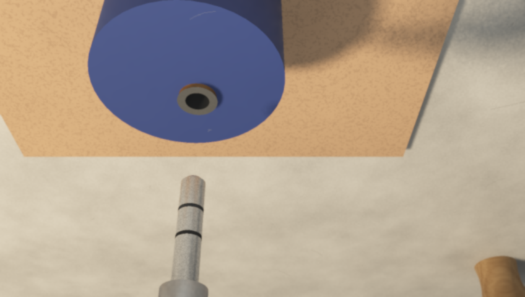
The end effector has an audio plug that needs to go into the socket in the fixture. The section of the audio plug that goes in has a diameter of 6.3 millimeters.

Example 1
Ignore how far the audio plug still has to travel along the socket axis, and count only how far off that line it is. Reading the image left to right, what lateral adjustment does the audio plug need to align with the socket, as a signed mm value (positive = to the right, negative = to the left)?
-0.9 mm
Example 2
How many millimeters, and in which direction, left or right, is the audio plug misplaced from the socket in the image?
0.9 mm, right
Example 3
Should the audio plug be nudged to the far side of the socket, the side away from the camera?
No
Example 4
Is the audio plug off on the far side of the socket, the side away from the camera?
Yes
